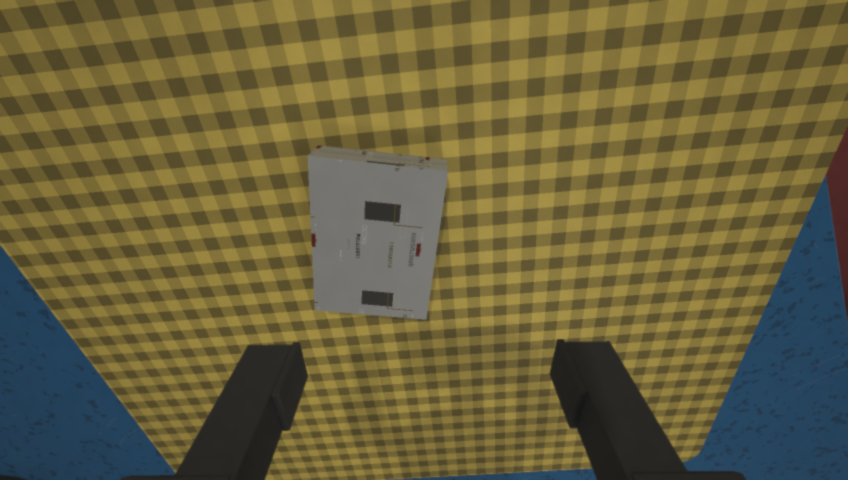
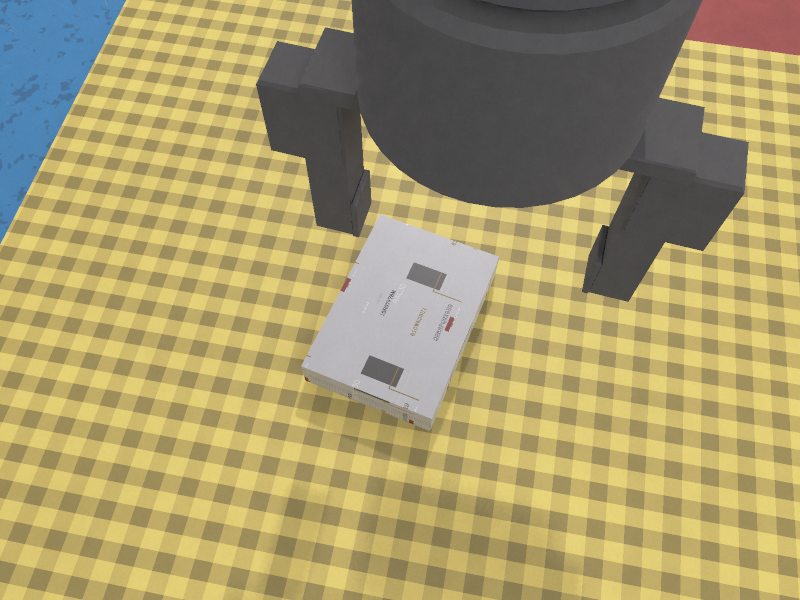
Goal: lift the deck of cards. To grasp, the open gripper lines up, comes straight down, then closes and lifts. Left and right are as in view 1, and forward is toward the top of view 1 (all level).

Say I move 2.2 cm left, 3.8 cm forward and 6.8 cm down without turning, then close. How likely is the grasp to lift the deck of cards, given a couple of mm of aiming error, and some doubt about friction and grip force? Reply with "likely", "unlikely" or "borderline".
borderline
